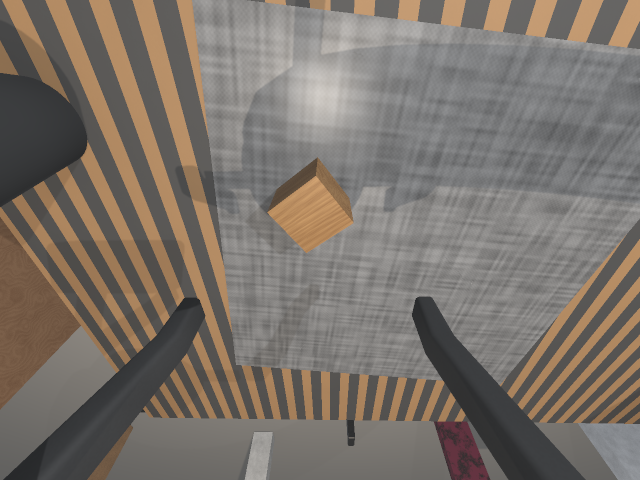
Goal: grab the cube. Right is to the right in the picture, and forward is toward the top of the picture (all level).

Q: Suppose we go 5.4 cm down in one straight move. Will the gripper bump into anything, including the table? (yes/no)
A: no
